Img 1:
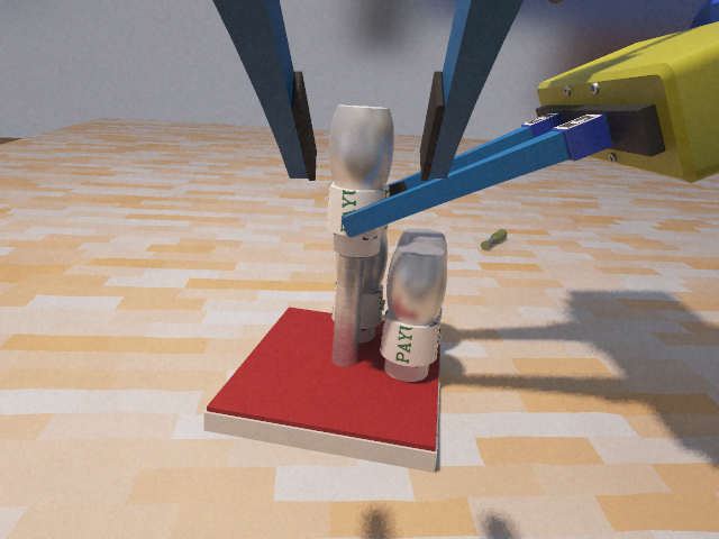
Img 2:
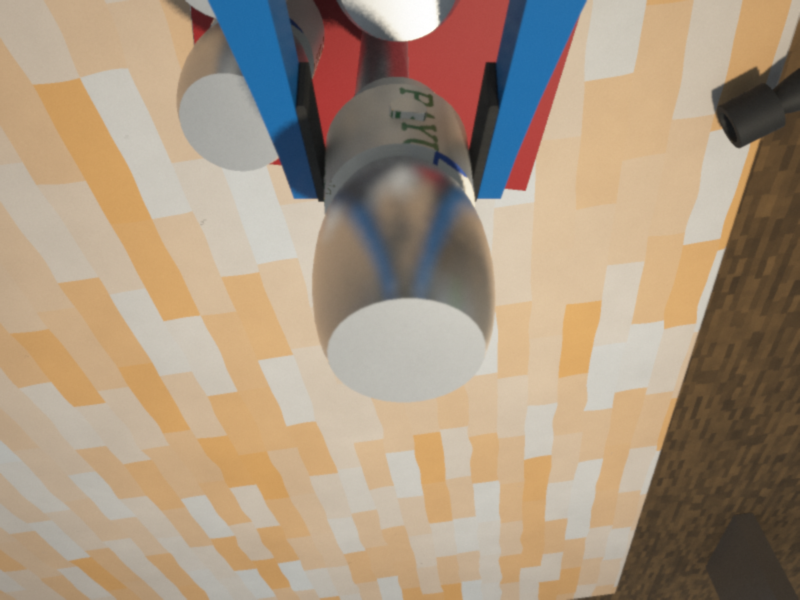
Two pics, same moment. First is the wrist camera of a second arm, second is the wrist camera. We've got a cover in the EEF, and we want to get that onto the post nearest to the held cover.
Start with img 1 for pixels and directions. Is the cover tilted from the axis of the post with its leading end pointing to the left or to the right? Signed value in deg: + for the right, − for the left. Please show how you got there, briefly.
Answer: Leading end at (356, 249)
50 mm back along its center line: (361, 154)
If it were straight, that would be at (363, 153)
The difference has a component of 2.4 px to the left
At about 2.01 px/mm, that's 2.4 / 2.01 = 1.2 mm
Its tail end leans asin(1.2 / 50) = 1° that way, so its leading end points to the right
So: +1
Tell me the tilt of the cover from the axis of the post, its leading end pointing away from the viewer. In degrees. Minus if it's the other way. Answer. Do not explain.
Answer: +1
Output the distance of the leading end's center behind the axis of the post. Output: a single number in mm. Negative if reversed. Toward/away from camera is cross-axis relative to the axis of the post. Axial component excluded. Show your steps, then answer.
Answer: Img 1: leading end at (356, 249), post at (352, 254)
Img 2: leading end at (395, 126), post at (380, 126)
Let g be the gap along the axis, d the offset away from img 1's camera, and s the offset to the right in img 1
s ≈ 1.9 mm
In img 1 it looks 2.8 mm out along the axis: 0.95 g + 0.3 d = 2.8
In img 2 it looks 3.5 mm across the axis (right is positive): -0.99 d - 0.1 s = 3.5
Solving: g = 4.1 mm, d = -3.7 mm
So: -3.7
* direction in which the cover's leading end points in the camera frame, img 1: [-0.06, 0.94, 0.33]
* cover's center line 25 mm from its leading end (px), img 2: (398, 184)
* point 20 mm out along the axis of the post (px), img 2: (379, 168)
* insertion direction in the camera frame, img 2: [0.00, -0.68, 0.73]
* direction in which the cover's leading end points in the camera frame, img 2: [-0.03, -0.70, 0.71]
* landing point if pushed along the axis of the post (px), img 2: (395, 118)
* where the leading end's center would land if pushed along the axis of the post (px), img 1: (355, 256)
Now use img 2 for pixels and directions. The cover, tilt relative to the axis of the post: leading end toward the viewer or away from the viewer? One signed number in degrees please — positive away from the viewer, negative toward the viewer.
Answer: -1
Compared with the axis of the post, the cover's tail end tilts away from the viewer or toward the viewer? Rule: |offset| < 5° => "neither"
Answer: neither
